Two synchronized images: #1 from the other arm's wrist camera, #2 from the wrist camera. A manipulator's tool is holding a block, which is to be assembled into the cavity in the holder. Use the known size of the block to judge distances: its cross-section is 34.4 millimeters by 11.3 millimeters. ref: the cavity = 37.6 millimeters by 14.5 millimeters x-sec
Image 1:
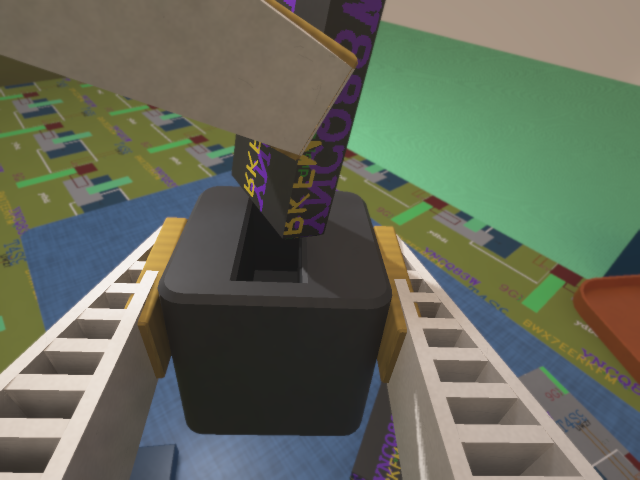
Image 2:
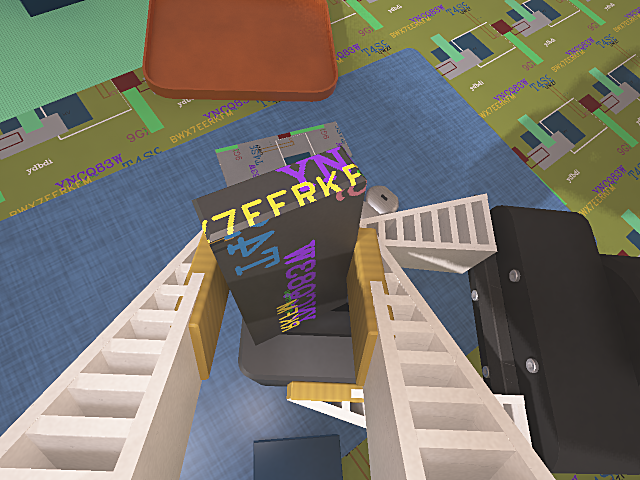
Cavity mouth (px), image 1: (274, 231)
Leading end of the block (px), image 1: (272, 204)
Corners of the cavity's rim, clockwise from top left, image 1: (253, 195), (301, 197), (302, 279), (235, 277)
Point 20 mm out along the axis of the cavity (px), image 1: (274, 157)
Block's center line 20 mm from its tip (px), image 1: (286, 131)
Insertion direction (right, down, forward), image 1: [-0.06, 0.83, 0.55]
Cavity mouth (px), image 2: (313, 312)
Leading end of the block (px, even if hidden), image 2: (295, 311)
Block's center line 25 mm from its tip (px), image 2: (291, 280)
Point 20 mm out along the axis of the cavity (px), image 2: (316, 298)
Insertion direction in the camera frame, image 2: [-0.03, 0.41, 0.91]
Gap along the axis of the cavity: 4.0 mm
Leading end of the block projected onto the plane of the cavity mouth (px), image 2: (295, 313)
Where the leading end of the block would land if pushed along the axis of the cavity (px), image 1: (272, 217)
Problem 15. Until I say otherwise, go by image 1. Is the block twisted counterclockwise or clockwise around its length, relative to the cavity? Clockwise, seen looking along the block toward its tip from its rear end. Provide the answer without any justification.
Counterclockwise
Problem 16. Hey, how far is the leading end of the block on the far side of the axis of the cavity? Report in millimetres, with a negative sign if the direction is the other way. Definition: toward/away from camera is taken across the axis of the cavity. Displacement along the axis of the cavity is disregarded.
6.6
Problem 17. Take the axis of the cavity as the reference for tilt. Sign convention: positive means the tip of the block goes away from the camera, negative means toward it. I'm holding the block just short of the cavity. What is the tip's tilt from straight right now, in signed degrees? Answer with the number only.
-2
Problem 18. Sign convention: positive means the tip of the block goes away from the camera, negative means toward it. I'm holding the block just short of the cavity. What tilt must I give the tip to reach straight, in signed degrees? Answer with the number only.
2
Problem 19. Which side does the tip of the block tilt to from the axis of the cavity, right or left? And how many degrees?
8° left
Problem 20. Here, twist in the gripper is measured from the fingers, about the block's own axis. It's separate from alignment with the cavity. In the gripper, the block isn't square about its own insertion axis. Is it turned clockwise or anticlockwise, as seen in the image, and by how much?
anticlockwise, 27°
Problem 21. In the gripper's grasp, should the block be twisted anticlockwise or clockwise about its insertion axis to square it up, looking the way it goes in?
Clockwise
